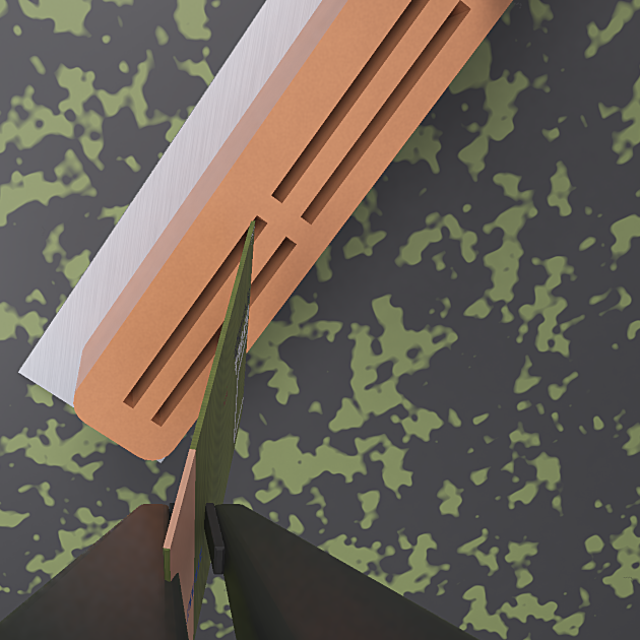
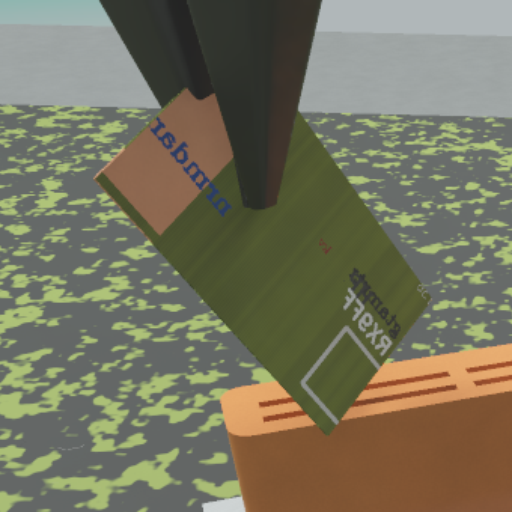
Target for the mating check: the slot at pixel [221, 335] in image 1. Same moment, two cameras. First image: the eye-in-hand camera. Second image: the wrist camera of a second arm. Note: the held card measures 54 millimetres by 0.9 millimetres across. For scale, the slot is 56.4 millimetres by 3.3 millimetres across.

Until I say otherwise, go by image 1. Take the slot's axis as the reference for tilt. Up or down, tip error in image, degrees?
Up 24°
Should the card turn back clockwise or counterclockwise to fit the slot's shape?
clockwise
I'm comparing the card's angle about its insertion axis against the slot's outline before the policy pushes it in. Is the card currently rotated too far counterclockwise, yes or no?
Yes.
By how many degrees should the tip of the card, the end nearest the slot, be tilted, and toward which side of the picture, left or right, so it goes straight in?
15° to the left
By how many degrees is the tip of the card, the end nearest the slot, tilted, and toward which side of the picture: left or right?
15° to the right
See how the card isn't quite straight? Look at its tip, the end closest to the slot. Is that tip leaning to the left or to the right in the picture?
Right
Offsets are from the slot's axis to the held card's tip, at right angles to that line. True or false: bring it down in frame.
True
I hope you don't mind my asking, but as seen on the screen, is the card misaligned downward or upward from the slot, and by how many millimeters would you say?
Upward, 5.1 mm
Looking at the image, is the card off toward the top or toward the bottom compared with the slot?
It's off toward the top of the image.
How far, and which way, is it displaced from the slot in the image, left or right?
4.2 mm right
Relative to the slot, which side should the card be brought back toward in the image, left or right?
Left
